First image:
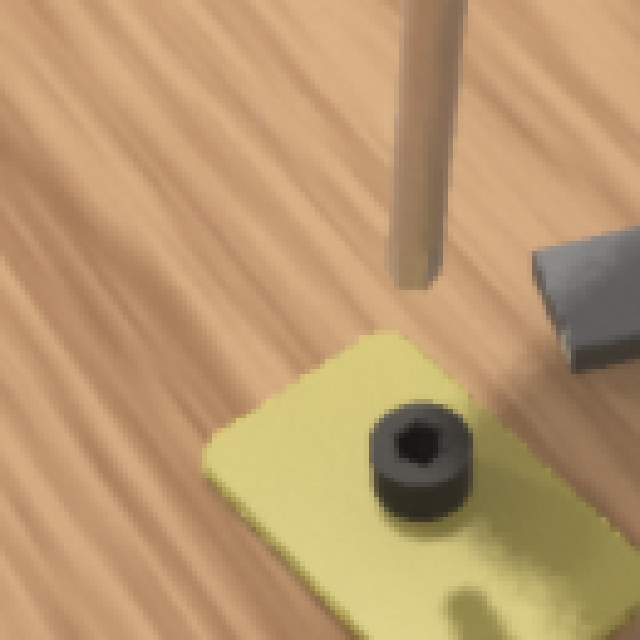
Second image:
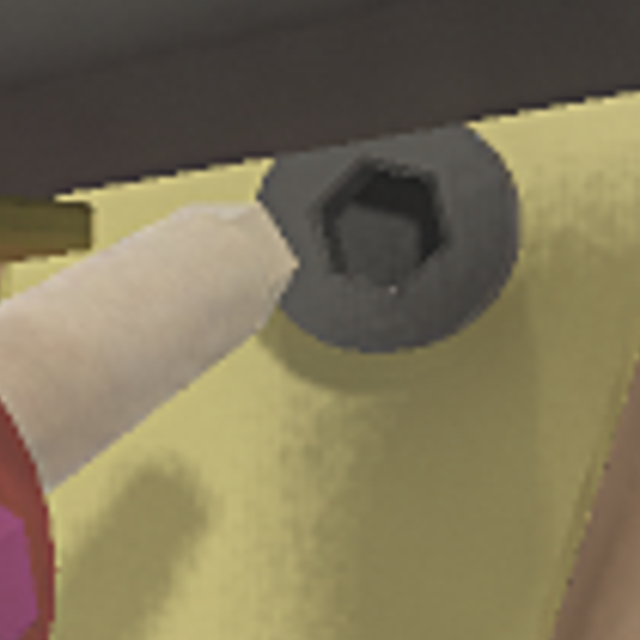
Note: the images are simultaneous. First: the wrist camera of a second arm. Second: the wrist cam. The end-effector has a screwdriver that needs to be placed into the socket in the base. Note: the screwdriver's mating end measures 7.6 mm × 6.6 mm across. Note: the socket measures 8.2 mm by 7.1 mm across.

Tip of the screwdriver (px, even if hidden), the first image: (413, 272)
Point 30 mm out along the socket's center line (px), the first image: (413, 321)
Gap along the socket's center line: 45 mm
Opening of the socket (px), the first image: (420, 443)
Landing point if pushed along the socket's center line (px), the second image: (332, 271)
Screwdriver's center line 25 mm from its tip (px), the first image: (422, 158)

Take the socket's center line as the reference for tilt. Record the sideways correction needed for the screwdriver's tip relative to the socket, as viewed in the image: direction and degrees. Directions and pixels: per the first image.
Right, 4.6°

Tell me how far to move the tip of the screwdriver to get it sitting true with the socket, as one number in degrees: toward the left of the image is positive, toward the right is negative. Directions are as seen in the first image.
-4.6°

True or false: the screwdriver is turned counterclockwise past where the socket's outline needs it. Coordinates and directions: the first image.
True
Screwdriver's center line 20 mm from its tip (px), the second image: (151, 313)
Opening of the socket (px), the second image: (379, 226)

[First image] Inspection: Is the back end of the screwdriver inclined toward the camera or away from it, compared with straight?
The back end is inclined 5.5° toward the camera.
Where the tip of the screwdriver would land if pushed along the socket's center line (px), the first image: (424, 463)
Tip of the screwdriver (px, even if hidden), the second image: (226, 265)

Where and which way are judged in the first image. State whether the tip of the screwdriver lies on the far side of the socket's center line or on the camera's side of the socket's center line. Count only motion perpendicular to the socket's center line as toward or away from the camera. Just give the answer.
Camera's side

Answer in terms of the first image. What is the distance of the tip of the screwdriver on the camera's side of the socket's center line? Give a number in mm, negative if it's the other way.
4
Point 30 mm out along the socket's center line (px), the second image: (320, 216)

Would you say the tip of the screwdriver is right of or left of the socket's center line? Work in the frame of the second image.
Left

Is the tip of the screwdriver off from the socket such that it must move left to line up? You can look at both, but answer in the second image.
No

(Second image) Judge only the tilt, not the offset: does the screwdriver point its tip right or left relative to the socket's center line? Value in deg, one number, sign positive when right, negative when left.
1.4

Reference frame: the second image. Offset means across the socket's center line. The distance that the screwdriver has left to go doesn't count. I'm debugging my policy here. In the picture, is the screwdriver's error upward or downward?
Downward

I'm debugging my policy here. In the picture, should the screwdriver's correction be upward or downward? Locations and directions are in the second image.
Upward
